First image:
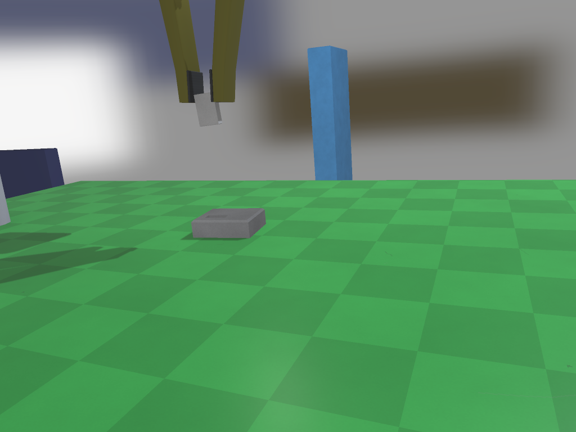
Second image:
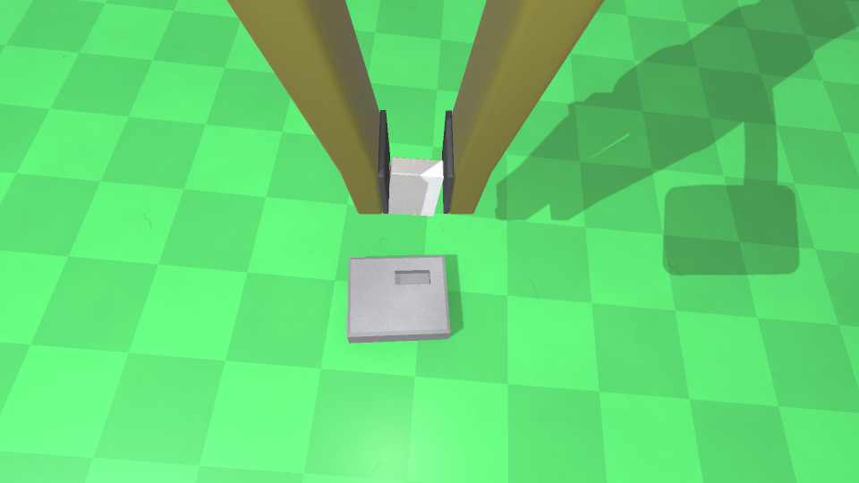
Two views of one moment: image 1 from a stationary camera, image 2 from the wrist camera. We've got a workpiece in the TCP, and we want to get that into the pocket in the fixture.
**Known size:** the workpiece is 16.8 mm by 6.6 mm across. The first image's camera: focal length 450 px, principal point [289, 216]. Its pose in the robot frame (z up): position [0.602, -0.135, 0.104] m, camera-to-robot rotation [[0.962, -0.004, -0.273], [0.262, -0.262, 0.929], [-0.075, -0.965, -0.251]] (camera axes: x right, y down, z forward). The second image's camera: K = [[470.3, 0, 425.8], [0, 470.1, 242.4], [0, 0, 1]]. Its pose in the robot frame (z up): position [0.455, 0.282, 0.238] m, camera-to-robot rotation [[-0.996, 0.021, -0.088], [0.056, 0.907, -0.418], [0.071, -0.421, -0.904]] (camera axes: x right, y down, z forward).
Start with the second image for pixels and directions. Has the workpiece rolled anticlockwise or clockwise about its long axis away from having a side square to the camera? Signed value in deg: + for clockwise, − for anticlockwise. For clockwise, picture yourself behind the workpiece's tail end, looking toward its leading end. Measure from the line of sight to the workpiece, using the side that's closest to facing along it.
-8.7

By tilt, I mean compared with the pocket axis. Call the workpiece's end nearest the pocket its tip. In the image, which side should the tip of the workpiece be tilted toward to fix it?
Right

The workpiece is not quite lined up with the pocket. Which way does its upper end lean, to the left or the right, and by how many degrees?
To the right, 2.9°

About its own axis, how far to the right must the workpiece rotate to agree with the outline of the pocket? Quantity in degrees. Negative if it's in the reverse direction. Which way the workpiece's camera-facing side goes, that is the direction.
2.6

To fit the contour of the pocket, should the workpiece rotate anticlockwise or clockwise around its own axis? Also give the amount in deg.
2.6 degrees anticlockwise

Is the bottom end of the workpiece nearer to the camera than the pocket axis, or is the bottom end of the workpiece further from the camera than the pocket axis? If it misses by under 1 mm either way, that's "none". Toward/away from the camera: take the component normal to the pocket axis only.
nearer

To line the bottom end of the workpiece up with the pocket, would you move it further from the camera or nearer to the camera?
further

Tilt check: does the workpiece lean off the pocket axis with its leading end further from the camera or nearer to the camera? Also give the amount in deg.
2.9 degrees nearer
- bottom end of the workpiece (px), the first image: [211, 125]
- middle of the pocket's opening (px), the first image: [216, 216]
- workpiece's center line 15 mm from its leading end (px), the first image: [207, 105]
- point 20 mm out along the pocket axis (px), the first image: [213, 193]
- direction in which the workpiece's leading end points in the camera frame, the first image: [0.14, 0.95, 0.27]
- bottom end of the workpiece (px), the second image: [410, 207]
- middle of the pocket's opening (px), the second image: [412, 277]
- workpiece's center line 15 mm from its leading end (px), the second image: [414, 183]
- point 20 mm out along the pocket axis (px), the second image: [414, 262]
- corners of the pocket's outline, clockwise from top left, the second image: [394, 270], [429, 269], [430, 283], [395, 284]
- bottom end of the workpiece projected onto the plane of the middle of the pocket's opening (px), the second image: [404, 279]
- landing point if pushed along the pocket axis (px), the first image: [221, 216]

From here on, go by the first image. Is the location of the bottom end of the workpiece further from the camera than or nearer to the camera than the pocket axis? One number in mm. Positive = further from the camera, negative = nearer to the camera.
-0.8

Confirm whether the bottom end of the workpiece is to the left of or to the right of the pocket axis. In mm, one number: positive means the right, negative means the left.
4.3

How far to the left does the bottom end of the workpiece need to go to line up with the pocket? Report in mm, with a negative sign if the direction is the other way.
4.3
